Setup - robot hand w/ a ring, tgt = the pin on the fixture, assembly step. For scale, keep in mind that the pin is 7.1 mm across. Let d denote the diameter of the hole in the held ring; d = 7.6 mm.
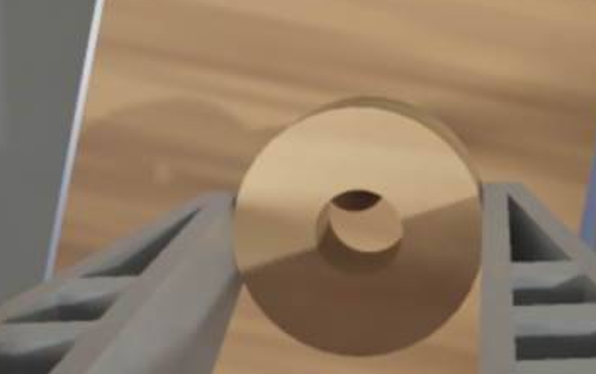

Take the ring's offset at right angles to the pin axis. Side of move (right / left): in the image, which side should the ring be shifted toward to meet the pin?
Left

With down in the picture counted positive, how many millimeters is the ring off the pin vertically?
1 mm

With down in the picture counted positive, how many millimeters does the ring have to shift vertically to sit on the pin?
-1 mm

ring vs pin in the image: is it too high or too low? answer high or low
low
